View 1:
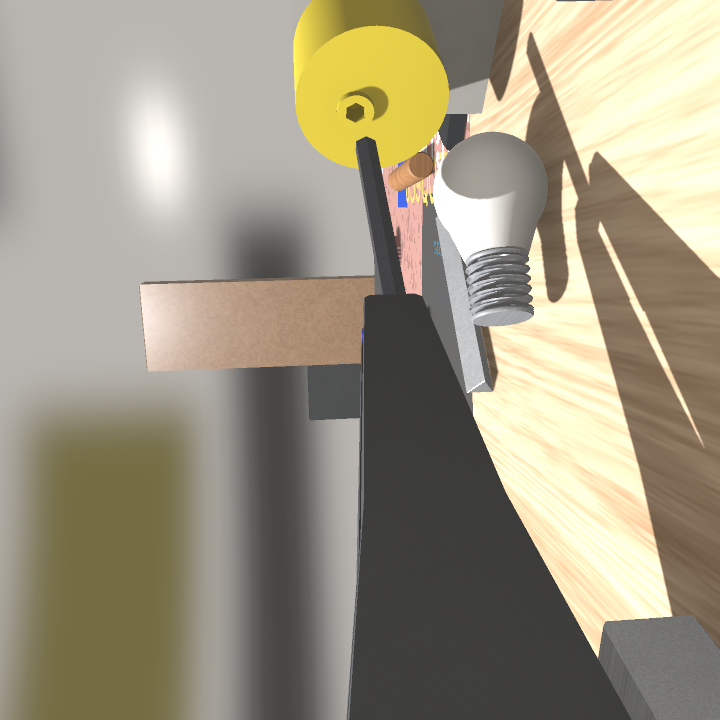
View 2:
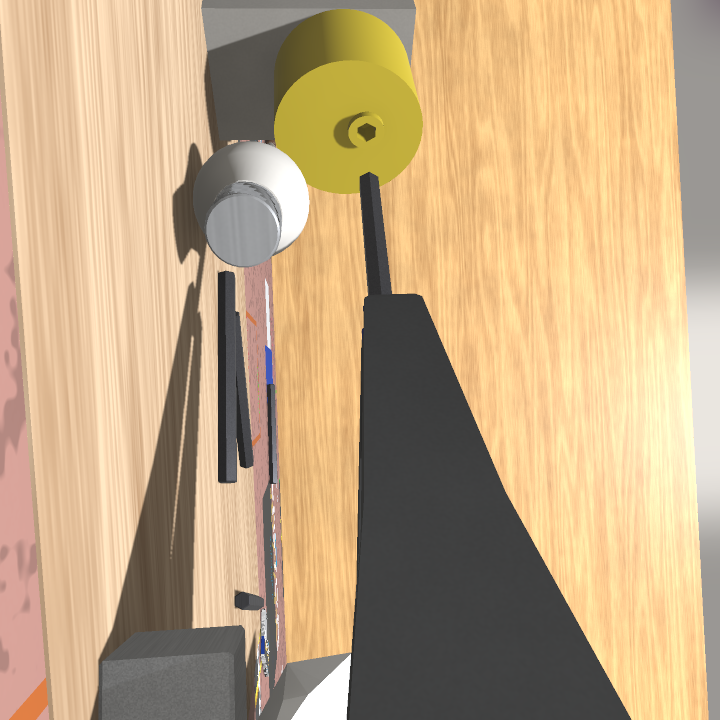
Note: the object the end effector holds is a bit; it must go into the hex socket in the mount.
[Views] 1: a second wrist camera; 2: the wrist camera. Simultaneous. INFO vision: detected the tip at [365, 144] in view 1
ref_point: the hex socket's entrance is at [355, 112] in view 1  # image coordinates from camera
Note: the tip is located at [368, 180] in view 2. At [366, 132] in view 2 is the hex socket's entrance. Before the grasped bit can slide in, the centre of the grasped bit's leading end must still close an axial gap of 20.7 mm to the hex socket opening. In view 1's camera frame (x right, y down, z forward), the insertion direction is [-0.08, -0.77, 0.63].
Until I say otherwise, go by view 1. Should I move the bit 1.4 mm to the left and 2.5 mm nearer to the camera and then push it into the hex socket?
Not yet. That move goes the wrong way. Swing the bit's back end 6° nearer to the camera, pivoting on its tip. Shift the bit 1.4 mm to the left and 2.5 mm further from the camera. Then slide it straight in.
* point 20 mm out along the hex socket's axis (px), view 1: [361, 151]
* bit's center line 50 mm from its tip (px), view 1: [390, 282]
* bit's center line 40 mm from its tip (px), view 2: [376, 265]
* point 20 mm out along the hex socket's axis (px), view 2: [372, 171]
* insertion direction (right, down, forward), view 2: [-0.08, -0.77, 0.63]
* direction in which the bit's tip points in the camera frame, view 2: [-0.04, -0.71, 0.70]
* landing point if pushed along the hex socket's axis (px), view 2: [362, 140]
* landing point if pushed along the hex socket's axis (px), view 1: [359, 104]
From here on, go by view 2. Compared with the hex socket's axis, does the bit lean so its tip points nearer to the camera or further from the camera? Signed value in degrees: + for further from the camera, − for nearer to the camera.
6
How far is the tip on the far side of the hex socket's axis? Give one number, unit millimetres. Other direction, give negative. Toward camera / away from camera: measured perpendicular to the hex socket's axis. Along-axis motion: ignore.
2.5
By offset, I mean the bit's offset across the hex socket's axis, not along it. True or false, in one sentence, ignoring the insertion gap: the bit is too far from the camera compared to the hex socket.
True, it is too far from the camera.
